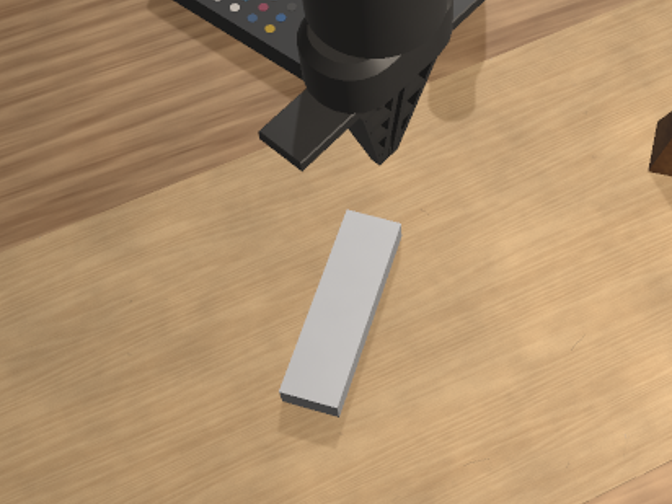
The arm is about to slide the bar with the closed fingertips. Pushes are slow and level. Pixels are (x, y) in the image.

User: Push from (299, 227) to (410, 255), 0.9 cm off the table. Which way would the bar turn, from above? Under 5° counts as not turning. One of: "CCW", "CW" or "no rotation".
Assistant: CW
